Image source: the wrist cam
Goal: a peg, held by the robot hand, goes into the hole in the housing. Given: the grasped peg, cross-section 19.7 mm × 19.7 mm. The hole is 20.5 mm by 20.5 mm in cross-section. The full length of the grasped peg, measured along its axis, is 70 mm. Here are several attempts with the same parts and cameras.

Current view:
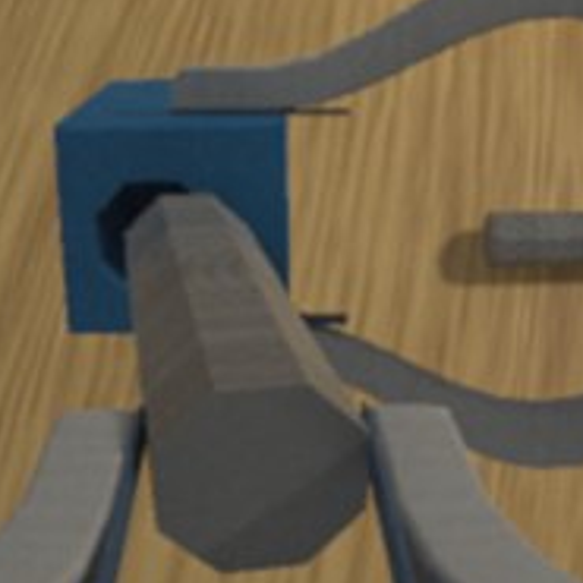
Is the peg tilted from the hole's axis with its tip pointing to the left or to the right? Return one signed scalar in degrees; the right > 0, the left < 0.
-9
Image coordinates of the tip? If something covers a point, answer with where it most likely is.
(187, 253)
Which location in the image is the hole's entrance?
(154, 240)
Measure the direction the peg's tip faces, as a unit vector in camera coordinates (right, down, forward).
[-0.13, -0.19, 0.97]

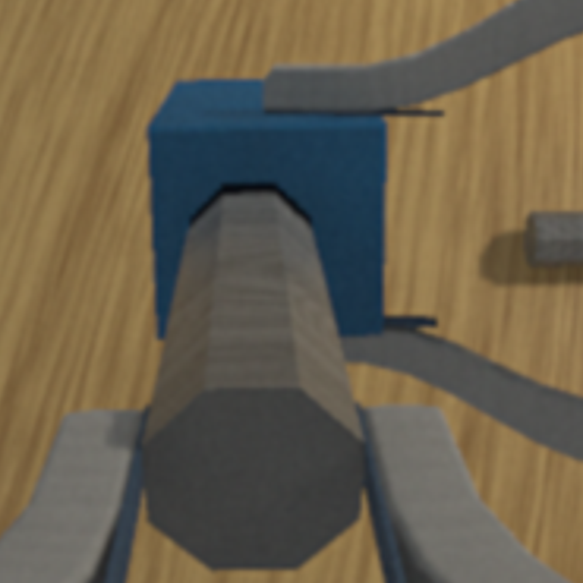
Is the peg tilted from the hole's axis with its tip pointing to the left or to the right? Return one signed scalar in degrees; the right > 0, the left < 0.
0
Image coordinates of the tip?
(250, 253)
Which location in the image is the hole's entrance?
(249, 243)
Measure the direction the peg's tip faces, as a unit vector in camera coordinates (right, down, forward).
[0.03, -0.19, 0.98]

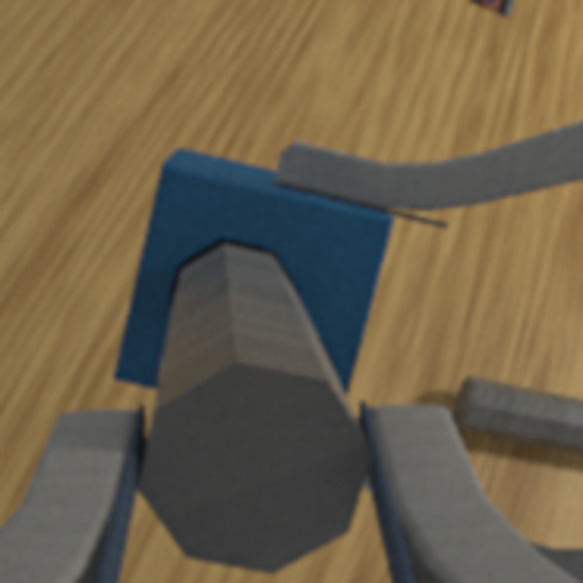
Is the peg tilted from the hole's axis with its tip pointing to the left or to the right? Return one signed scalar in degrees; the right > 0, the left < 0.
0
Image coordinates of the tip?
(234, 307)
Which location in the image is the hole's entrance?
(232, 304)
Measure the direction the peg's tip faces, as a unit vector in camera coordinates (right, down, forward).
[-0.01, -0.04, 1.00]

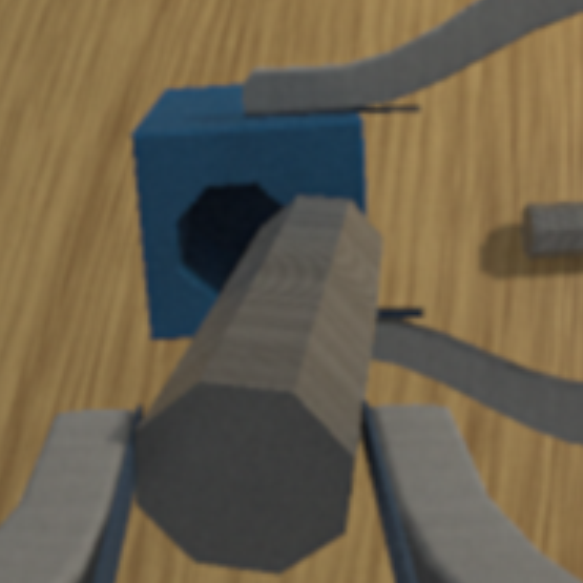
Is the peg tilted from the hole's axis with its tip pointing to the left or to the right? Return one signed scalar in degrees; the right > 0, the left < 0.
10
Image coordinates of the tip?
(320, 256)
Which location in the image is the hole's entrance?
(235, 242)
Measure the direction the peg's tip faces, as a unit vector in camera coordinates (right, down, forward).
[0.20, -0.18, 0.96]

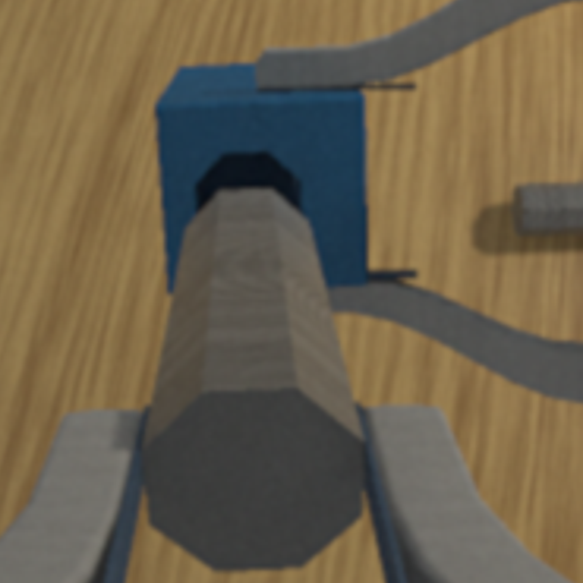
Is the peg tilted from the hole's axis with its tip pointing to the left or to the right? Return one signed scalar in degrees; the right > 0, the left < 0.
0
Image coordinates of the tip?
(248, 248)
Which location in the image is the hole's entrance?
(247, 205)
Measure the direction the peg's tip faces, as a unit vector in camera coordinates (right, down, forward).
[0.02, -0.20, 0.98]

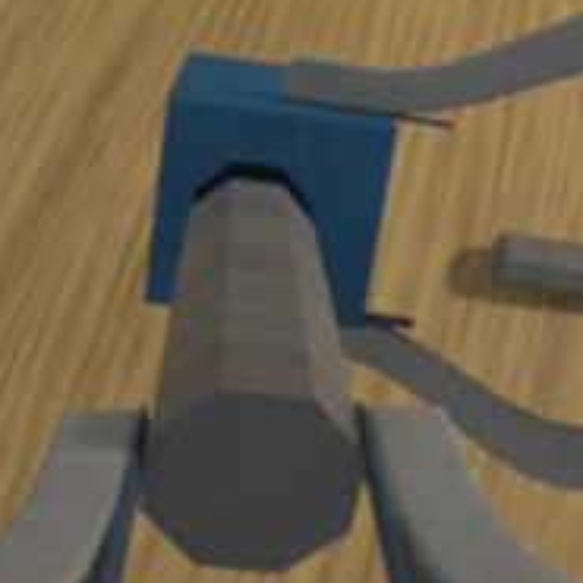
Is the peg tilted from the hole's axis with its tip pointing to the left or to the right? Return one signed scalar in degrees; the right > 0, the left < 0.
0
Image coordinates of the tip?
(248, 240)
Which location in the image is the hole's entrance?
(249, 222)
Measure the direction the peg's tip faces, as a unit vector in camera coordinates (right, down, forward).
[0.02, -0.22, 0.97]

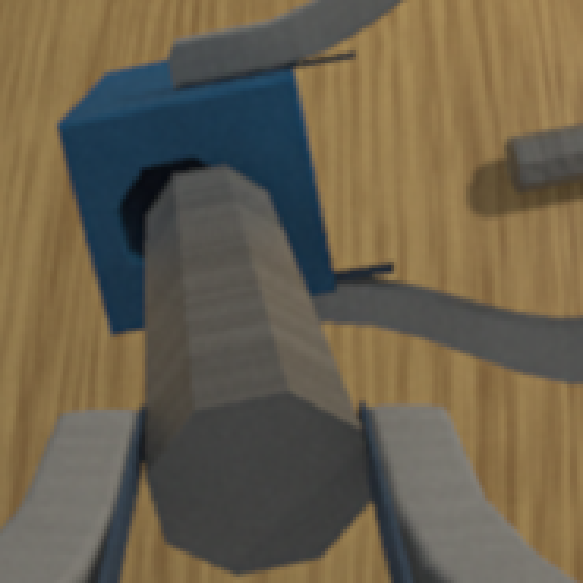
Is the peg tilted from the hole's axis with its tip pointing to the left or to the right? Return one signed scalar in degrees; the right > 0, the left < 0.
-4
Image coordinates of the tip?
(211, 227)
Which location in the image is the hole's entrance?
(181, 222)
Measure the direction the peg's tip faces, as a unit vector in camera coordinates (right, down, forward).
[-0.07, -0.26, 0.96]

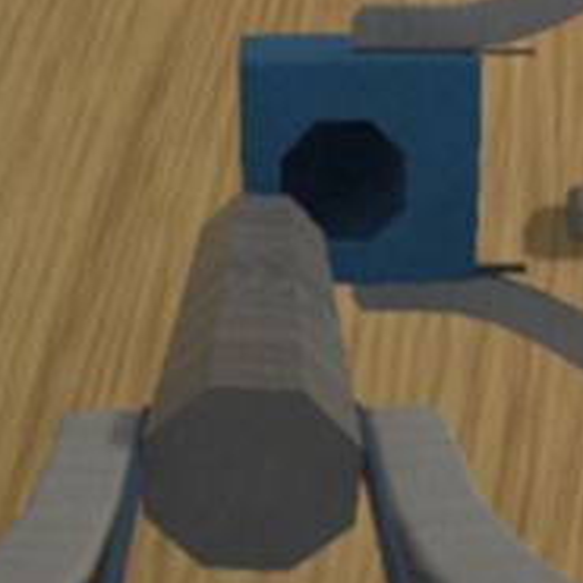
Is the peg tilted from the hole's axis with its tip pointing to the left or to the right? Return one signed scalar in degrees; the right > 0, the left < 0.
1
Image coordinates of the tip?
(260, 253)
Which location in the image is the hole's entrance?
(343, 183)
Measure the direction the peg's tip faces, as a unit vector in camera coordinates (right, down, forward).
[0.05, -0.19, 0.98]
